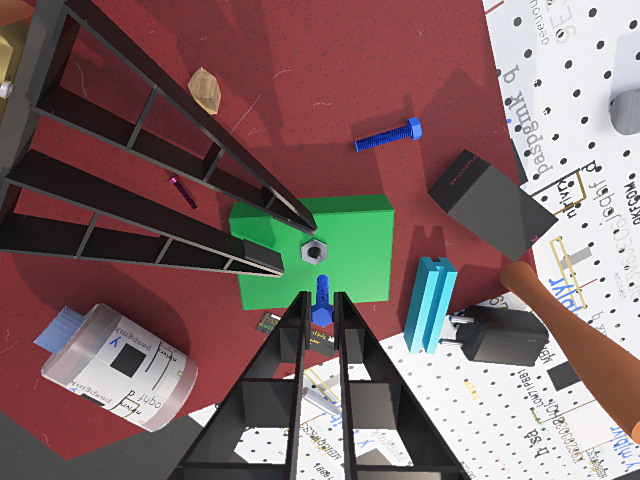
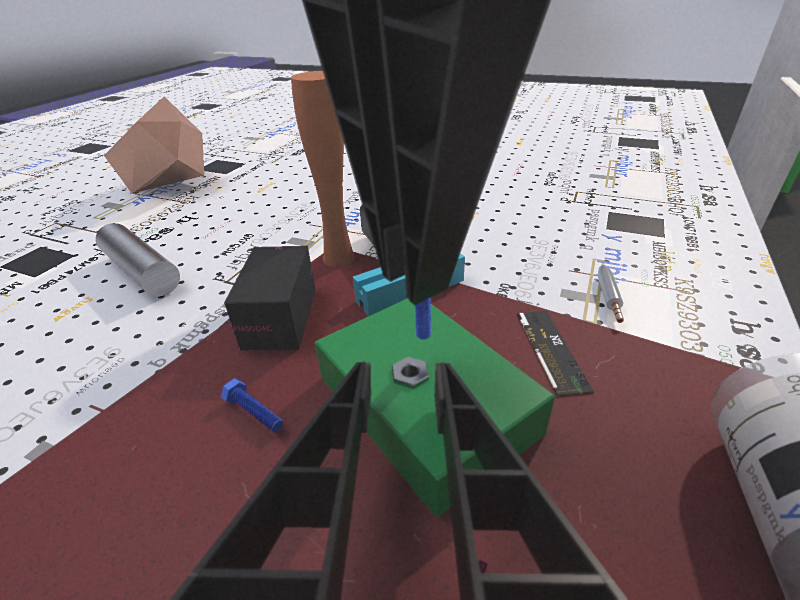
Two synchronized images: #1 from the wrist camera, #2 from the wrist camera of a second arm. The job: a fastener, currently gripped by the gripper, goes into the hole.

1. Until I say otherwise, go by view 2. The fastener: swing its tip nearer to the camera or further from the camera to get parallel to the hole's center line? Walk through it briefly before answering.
If it were straight, the fastener would be seen about 49° from end-on
It's seen about 43° from end-on
Its back end leans 49 - 43 = 6° nearer to the camera, so its tip points further from the camera
Final answer: nearer
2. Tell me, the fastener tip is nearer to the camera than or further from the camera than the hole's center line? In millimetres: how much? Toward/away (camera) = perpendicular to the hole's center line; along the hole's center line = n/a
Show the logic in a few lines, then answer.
View 2: tip at [423, 334], hole at [410, 370]
View 1: tip at [322, 279], hole at [314, 252]
Let g be the gap along the axis, d the offset away from view 2's camera, and s the offset to the right in view 2
s ≈ 5.4 mm
In view 2 it looks 13.4 mm out along the axis: 0.7 g + 0.71 d - 0.02 s = 13.4
In view 1 it looks 2.8 mm across the axis (right is positive): 0.76 d - 0.65 s = 2.8
Solving: g = 10.9 mm, d = 8.3 mm
Final answer: 8.3 mm further
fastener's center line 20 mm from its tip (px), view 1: [322, 300]
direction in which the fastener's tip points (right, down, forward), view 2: [0.05, 0.73, 0.68]
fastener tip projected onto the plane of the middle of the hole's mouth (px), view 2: [423, 355]
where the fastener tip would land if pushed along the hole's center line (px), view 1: [321, 268]
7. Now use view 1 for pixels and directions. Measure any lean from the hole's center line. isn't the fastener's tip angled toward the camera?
no
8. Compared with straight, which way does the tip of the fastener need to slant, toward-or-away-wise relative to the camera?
Toward the camera
